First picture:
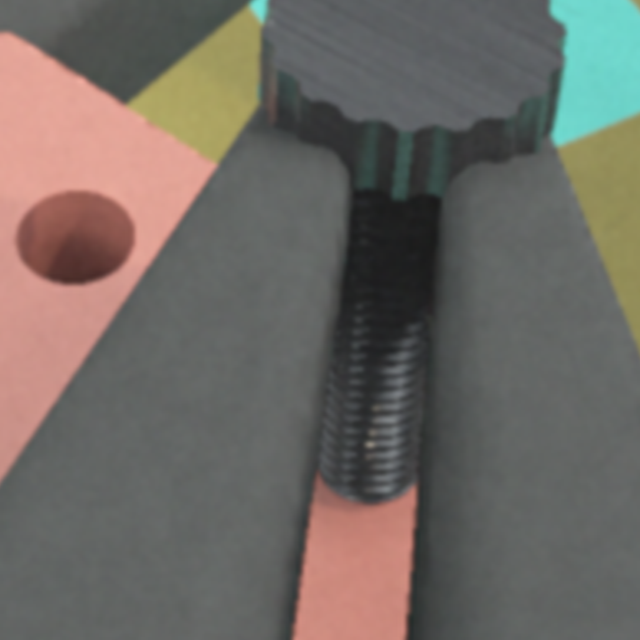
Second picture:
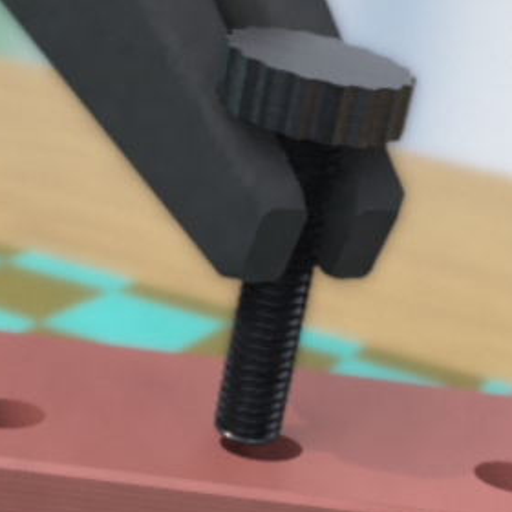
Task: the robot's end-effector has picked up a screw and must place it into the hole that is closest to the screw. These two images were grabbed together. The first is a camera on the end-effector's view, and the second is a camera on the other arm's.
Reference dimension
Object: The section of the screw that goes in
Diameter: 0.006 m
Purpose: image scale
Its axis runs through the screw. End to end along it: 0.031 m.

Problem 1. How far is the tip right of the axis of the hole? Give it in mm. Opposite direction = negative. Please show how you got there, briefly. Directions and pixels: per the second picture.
Tip at [246, 428], hole at [261, 445]
Gap along the axis ≈ 0.6 mm
Pushed straight in, it lands at [245, 435]
Its miss has a component of 16.4 px left
Scale that way ≈ 11.76 px/mm
Offset = 16.4 / 11.76 = 1.4 mm
=> -1.4

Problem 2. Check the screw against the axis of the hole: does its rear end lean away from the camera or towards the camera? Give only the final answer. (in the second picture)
Towards

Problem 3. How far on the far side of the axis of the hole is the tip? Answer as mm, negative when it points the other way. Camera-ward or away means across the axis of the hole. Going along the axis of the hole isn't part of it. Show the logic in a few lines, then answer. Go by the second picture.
The second picture: tip at [246, 428], hole at [261, 445]
The first picture: tip at [368, 466], hole at [368, 433]
Let g be the gap along the axis, d the offset away from the second picture's camera, and s the offset to the right in the second picture
s ≈ -1.4 mm
In the second picture it looks 1.3 mm out along the axis: 0.93 g + 0.36 d = 1.3
In the first picture it looks -1.8 mm out along the axis: 0.53 g - 0.73 d + 0.43 s = -1.8
Solving: g = 0.6 mm, d = 2.1 mm
=> 2.1
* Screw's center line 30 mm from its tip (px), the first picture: [412, 53]
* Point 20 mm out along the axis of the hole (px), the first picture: [391, 220]
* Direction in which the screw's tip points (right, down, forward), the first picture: [-0.10, 0.76, 0.64]
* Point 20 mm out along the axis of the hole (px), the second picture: [288, 208]
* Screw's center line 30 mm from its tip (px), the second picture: [318, 76]
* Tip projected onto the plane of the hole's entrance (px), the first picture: [367, 471]

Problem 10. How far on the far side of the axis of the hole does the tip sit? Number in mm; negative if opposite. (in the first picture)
-2.4

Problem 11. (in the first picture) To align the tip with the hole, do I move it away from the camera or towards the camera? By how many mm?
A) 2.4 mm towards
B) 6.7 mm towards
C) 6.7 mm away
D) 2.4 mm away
D
